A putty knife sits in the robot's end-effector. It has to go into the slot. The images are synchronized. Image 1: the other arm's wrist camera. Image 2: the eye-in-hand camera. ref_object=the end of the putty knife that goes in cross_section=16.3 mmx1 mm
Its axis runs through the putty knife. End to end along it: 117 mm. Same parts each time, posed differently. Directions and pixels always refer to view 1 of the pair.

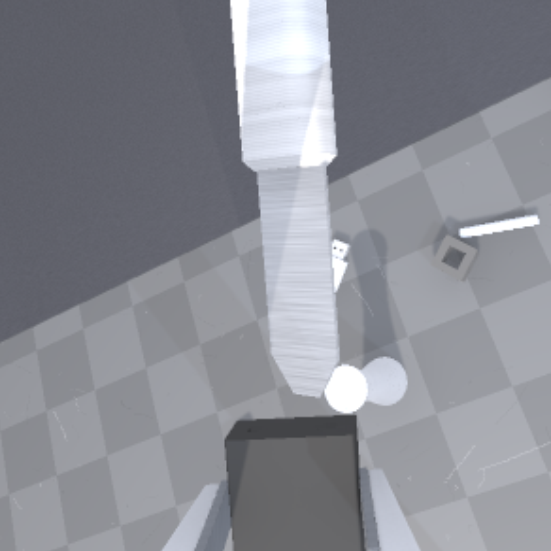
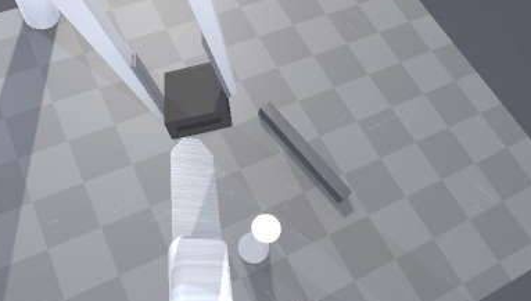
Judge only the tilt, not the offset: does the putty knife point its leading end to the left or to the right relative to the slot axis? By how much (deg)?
0°
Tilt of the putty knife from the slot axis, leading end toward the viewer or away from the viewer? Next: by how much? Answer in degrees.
0°
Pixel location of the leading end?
(307, 395)
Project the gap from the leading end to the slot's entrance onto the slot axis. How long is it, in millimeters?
6.5 mm

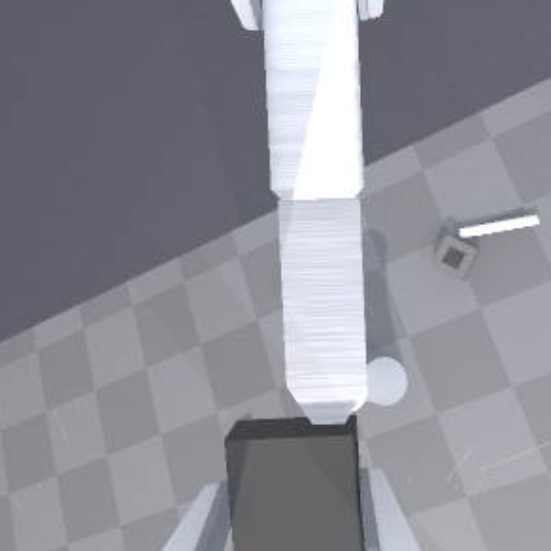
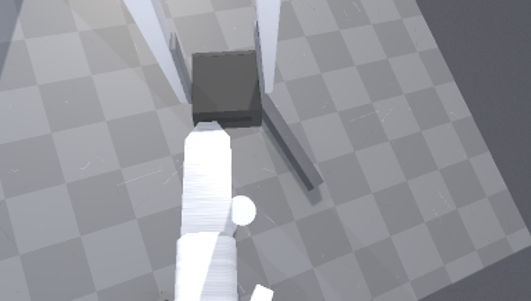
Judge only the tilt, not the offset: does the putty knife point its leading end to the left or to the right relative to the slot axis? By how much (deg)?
2° left
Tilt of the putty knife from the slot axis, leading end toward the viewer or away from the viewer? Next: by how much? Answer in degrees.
0°
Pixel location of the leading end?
(328, 423)
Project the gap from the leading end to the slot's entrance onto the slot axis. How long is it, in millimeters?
0.2 mm

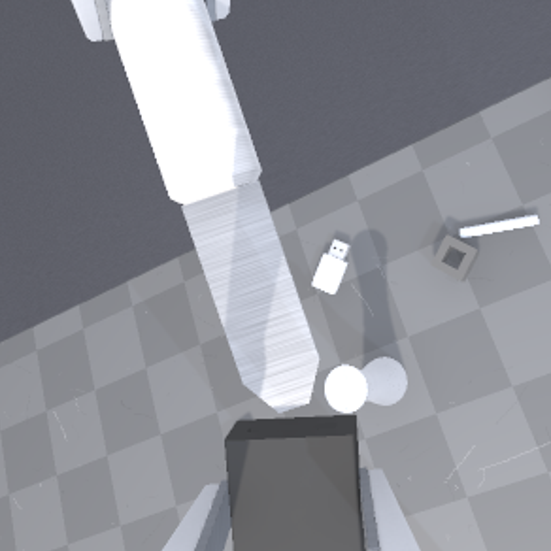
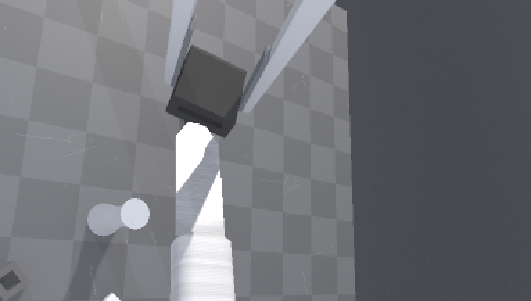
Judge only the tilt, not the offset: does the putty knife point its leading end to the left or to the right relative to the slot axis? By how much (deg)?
14° right
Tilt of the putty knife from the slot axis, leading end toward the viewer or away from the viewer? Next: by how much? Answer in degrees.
3° toward
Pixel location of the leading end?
(294, 407)
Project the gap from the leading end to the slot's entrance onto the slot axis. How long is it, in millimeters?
4.0 mm

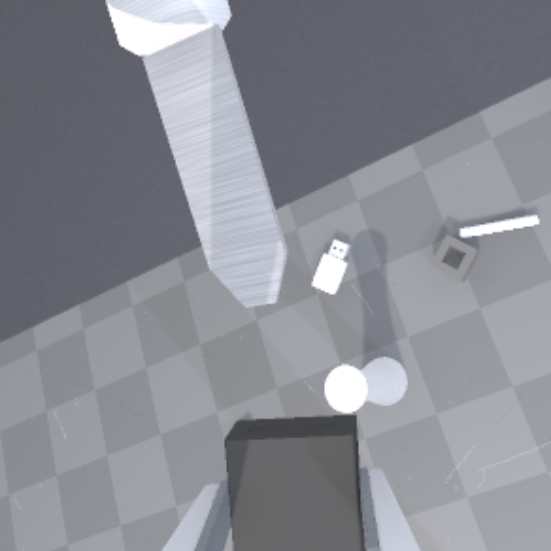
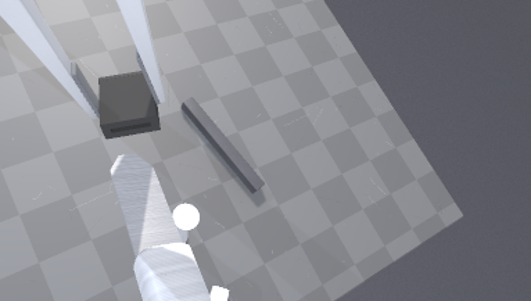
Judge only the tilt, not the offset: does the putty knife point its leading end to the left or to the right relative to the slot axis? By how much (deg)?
12° right
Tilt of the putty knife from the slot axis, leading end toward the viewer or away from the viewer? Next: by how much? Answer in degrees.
2° away
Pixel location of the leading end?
(261, 304)
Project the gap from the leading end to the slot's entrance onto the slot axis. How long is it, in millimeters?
28.5 mm
